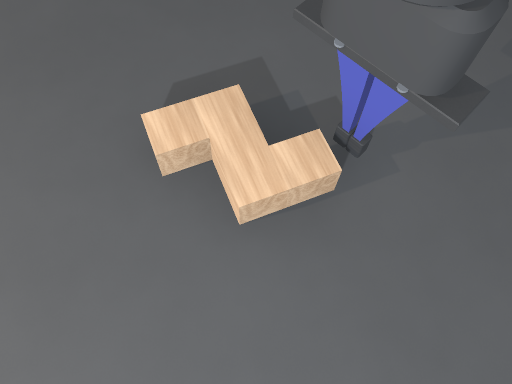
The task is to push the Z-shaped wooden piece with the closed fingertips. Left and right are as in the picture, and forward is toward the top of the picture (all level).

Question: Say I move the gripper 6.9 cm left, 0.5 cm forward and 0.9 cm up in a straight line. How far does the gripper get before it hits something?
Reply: About 1.5 cm
